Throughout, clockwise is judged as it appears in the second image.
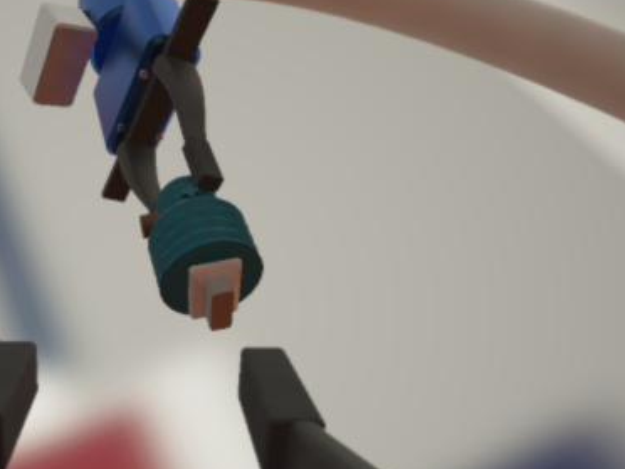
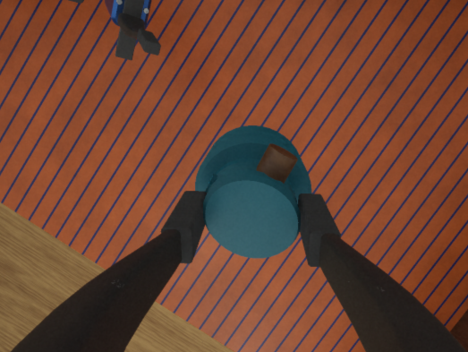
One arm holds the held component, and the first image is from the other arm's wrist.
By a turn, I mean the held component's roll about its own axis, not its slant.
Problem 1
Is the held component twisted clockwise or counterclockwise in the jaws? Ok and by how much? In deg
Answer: Clockwise, 27°
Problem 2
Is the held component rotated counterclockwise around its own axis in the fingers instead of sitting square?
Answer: No
